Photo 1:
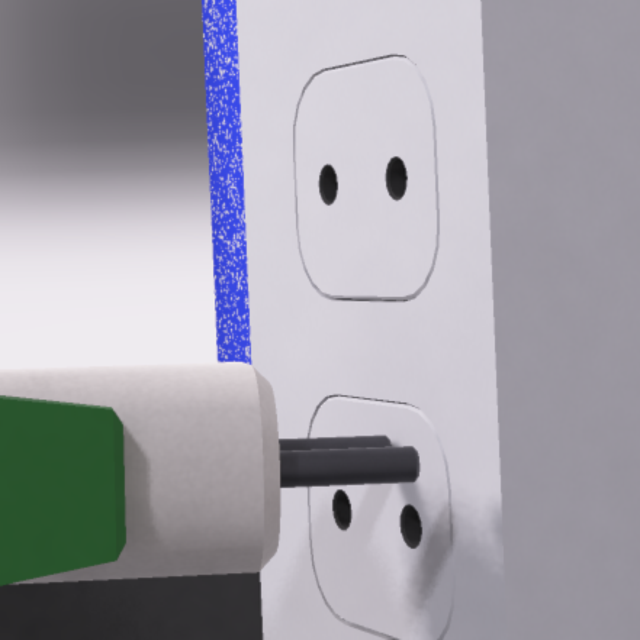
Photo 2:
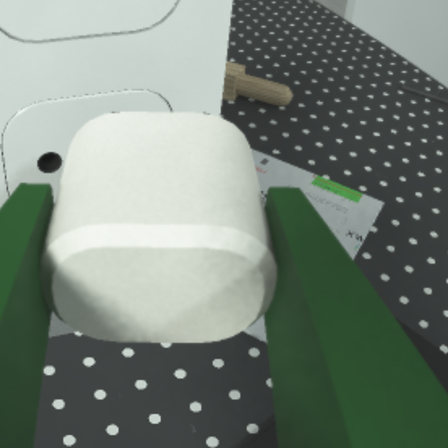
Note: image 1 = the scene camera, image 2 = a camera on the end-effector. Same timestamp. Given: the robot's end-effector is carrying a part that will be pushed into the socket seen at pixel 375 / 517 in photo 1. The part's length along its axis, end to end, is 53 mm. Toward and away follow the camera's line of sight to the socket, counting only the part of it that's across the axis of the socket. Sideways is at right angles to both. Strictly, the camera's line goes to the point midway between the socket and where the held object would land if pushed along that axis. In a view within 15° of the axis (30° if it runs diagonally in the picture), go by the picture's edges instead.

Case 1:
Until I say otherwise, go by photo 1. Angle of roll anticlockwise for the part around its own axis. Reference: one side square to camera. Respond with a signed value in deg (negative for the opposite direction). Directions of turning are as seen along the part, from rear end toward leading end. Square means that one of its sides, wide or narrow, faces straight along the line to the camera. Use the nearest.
-5.1
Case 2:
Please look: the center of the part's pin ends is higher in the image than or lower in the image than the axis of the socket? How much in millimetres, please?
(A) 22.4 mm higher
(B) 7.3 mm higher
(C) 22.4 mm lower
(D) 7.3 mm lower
B
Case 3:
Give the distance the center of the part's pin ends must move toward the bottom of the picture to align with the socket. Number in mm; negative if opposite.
+7.3
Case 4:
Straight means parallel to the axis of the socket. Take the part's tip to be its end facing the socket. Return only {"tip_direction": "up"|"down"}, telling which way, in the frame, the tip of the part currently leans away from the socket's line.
{"tip_direction": "down"}
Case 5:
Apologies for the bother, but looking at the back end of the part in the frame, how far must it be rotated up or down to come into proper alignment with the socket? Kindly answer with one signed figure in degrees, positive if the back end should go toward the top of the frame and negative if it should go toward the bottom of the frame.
-4.1°
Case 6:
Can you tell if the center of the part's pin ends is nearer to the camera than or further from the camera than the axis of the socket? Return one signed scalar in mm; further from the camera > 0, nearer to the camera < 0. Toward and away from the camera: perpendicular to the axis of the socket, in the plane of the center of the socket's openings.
-16.4
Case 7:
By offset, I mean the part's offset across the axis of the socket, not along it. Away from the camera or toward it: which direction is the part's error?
Toward the camera.
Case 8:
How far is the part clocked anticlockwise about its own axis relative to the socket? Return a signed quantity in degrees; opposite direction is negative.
+1.6
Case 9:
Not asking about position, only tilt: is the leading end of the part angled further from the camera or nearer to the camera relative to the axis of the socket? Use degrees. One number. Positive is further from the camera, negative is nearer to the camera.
-19.0
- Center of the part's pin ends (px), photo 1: (403, 457)
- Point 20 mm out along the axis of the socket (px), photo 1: (238, 534)
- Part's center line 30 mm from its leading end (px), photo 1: (162, 467)
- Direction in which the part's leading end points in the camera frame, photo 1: [0.99, -0.02, 0.15]
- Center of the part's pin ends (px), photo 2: (160, 119)
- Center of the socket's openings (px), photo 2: (90, 156)
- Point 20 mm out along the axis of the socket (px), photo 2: (113, 210)
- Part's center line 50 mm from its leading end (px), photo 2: (158, 285)
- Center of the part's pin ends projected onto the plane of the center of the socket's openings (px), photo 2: (155, 111)
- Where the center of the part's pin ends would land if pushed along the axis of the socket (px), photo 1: (429, 454)
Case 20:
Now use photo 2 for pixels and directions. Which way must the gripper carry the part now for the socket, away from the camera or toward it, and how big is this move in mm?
Away from the camera, 2.9 mm.
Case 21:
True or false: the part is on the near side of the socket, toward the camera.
True
